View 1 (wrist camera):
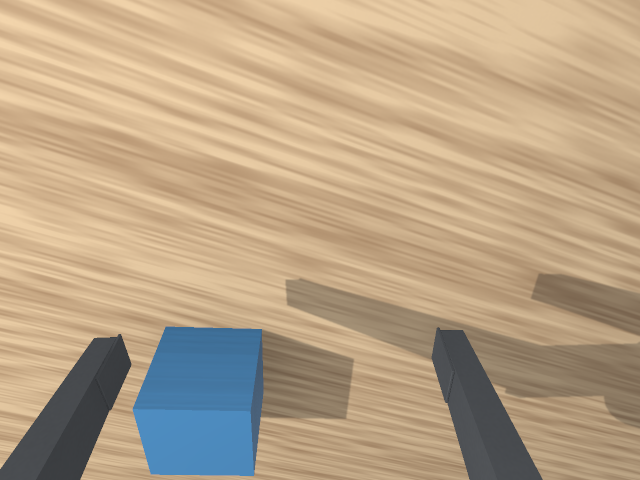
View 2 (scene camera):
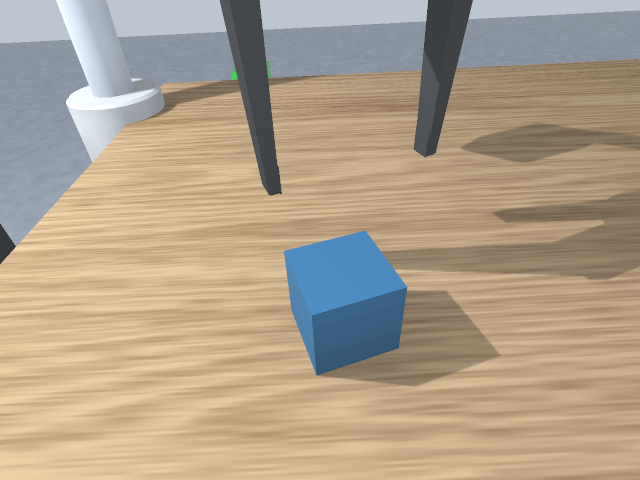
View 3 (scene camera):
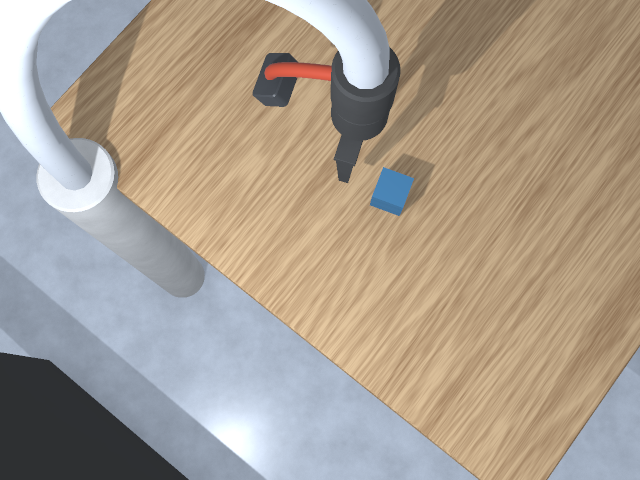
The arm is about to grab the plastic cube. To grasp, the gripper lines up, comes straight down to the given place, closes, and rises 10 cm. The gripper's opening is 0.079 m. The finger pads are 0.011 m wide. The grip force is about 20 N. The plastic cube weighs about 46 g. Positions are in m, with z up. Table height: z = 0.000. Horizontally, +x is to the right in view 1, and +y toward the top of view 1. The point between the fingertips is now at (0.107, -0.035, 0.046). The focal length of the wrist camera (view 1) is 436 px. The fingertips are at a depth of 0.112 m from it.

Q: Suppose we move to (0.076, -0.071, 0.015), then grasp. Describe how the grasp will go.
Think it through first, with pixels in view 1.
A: Open fingertips: (93, 357) and (313, 352)
Their height above the table: 0.015 m
Way in: clear.
The fingers overlap it by 0.023 m from their tips.
Width at the pads: 0.036 m
Once gripped, the pads press on it head-on.
Weight: about 46 g
Center of mass: (208, 398), 0.018 m horizontally from the middle of where it's gripped
The pads can hold that.
Answer: It's held firmly, and lifts cleanly.

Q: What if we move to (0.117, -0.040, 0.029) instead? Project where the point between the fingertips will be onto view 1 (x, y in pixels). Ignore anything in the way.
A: (317, 314)

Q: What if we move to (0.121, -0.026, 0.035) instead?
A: (331, 292)
